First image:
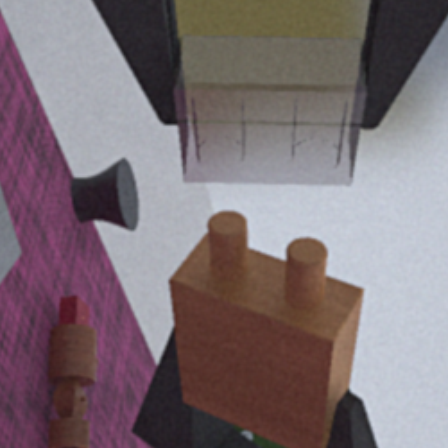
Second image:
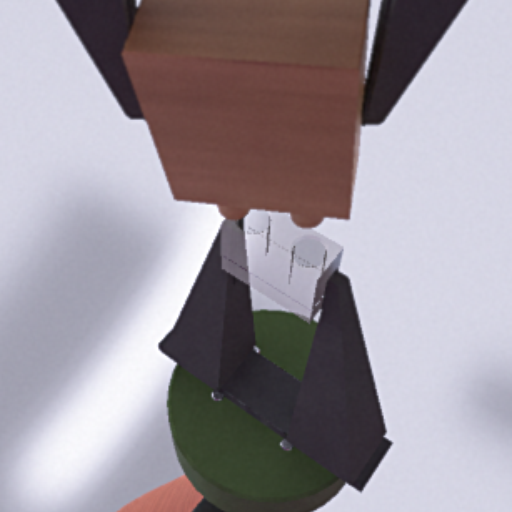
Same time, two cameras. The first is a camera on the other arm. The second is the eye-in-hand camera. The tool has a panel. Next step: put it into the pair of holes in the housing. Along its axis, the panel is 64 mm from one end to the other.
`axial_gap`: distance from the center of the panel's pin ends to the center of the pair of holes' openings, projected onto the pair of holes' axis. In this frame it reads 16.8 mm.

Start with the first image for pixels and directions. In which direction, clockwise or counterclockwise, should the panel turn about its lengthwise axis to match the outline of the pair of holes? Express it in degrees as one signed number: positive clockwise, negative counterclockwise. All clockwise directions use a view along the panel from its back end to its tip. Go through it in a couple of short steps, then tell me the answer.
Across its tip, its midline runs from (210, 215) to (325, 255)
Matched to the pair of holes, that would run from (202, 234) to (330, 236)
So it's rolled about 25° counterclockwise
=> 25
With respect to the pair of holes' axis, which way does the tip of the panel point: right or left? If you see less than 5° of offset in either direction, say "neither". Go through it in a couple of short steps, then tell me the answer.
Tip at (266, 235)
50 mm back along its center line: (264, 377)
If it were straight, that would be at (263, 349)
The difference has a component of 1.7 px right
At about 3.86 px/mm, that's 1.7 / 3.86 = 0.4 mm
Its back end leans asin(0.4 / 50) = 0° that way
=> neither
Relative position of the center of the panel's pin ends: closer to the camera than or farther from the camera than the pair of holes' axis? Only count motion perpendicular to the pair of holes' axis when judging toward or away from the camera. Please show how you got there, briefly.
The first image: tip at (266, 235), pair of holes at (268, 158)
The second image: tip at (270, 210), pair of holes at (281, 234)
Let g be the gap along the axis, d the offset away from the first image's camera, and s the offset to the right in the first image
s ≈ 0.0 mm
In the first image it looks 15.8 mm out along the axis: 0.67 g - 0.74 d = 15.8
In the second image it looks 5.7 mm out along the axis: 0.59 g + 0.7 d + 0.41 s = 5.7
Solving: g = 16.9 mm, d = -6.1 mm
=> closer
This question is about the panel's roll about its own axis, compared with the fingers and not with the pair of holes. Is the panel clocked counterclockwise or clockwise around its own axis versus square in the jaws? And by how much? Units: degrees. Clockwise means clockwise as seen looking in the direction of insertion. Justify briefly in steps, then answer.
Across its tip, its midline runs from (210, 215) to (325, 255)
Square in the fingers, that would run from (215, 210) to (320, 262)
So it's rolled about 9° clockwise
=> clockwise, 9°
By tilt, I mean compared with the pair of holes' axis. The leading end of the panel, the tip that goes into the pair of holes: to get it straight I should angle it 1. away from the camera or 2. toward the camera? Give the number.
2
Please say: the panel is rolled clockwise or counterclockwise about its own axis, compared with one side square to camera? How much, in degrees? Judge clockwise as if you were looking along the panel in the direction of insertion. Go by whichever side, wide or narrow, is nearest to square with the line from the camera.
counterclockwise, 26°
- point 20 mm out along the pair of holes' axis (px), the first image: (266, 221)
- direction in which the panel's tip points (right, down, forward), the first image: [-0.01, -0.67, -0.74]
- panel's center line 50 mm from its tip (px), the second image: (253, 75)
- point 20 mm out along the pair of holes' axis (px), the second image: (285, 187)
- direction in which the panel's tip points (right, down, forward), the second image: [0.11, 0.45, 0.89]
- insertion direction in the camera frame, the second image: [0.00, 0.56, 0.83]
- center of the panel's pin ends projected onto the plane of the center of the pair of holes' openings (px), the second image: (268, 249)
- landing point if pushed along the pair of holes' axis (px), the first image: (267, 182)
